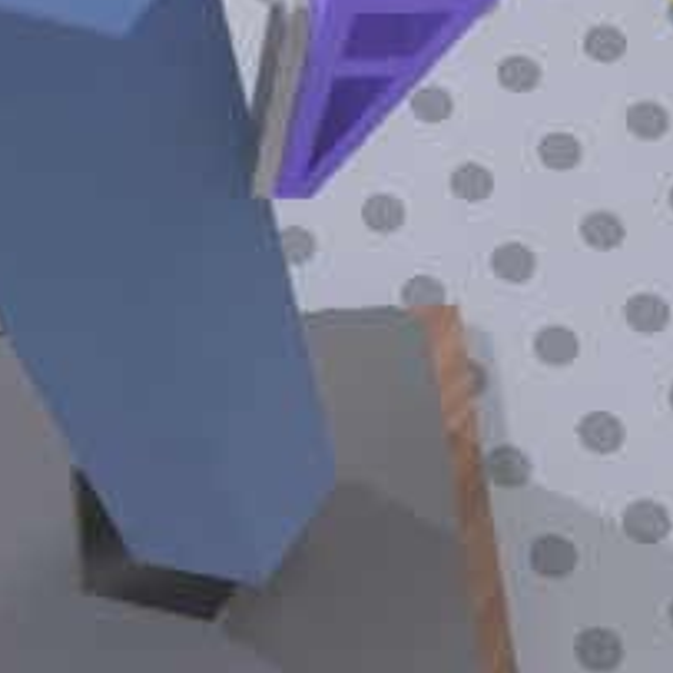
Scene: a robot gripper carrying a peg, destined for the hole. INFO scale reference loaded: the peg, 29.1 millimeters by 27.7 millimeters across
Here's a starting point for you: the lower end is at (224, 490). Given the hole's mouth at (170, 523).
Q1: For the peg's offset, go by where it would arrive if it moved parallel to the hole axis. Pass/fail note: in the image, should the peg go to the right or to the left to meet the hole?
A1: To the left

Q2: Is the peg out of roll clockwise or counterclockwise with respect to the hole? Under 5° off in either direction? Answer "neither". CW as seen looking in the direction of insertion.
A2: neither

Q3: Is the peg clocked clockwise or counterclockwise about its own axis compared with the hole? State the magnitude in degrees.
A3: Clockwise, 4°

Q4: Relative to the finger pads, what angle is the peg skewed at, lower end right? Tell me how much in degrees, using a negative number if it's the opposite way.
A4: 15

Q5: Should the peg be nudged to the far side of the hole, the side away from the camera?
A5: No

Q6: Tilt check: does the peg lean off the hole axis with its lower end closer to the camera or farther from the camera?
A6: Closer

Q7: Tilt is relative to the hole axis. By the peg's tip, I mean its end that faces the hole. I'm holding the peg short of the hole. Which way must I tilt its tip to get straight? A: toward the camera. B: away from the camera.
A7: B
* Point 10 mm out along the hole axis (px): (174, 499)
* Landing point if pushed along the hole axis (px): (216, 518)
